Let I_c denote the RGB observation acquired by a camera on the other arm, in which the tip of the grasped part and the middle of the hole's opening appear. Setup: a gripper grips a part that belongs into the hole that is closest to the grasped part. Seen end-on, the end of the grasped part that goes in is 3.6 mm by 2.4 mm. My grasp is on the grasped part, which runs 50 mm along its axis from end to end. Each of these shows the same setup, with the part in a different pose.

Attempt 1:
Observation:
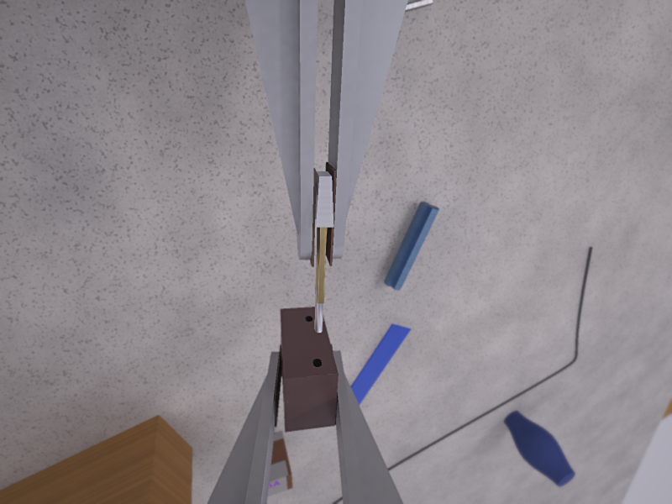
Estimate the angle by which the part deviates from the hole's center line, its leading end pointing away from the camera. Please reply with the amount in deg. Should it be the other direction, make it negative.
0

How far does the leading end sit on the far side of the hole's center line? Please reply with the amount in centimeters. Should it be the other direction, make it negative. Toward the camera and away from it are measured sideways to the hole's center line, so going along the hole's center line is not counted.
0.00
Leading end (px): (318, 329)
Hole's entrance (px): (317, 362)
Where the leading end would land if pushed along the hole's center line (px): (317, 362)

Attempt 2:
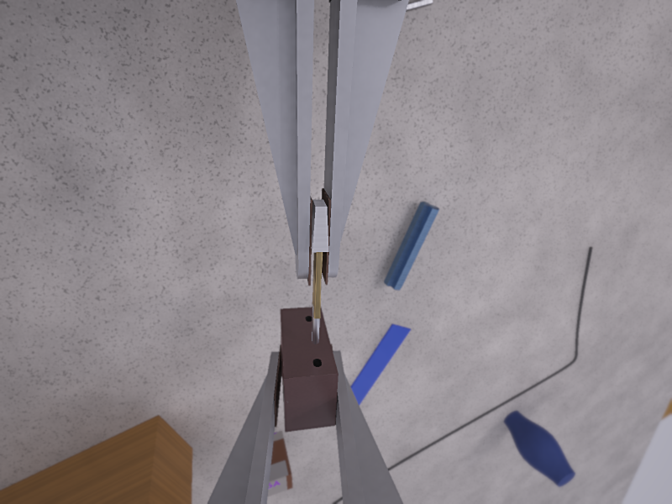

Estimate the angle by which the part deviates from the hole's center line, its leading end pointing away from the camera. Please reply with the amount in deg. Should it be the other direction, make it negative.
+2

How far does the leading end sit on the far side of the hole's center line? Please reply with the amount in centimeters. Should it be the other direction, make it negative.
+0.61
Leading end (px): (315, 341)
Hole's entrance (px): (317, 362)
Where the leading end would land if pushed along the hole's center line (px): (314, 350)

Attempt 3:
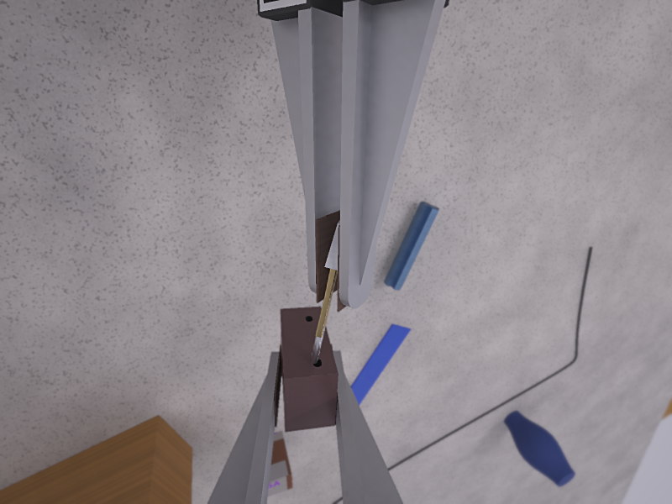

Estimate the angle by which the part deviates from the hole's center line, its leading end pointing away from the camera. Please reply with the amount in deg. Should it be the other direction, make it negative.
-2

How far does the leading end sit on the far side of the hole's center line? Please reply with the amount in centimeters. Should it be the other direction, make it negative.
+0.07
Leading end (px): (314, 360)
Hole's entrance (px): (317, 362)
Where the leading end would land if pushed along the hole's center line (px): (314, 361)

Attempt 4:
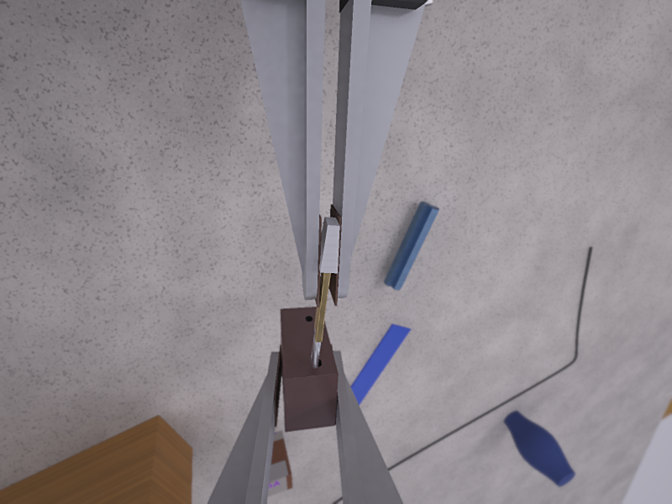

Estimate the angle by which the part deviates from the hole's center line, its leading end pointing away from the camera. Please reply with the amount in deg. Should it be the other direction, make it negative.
0

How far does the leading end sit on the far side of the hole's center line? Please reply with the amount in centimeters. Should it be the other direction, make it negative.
-0.25
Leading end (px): (314, 364)
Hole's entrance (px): (317, 362)
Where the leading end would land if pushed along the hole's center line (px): (314, 368)

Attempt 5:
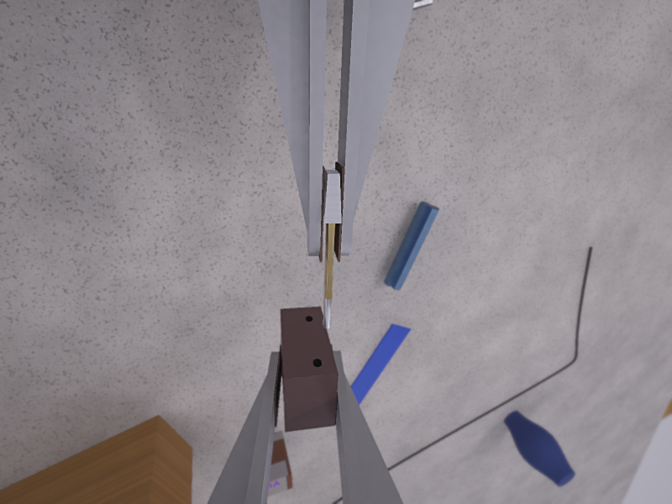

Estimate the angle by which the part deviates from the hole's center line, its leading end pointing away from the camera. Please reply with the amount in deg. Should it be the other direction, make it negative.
-1

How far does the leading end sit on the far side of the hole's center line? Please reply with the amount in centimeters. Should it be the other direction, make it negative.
+0.22
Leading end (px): (326, 325)
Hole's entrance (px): (317, 362)
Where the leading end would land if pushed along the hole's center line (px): (325, 358)
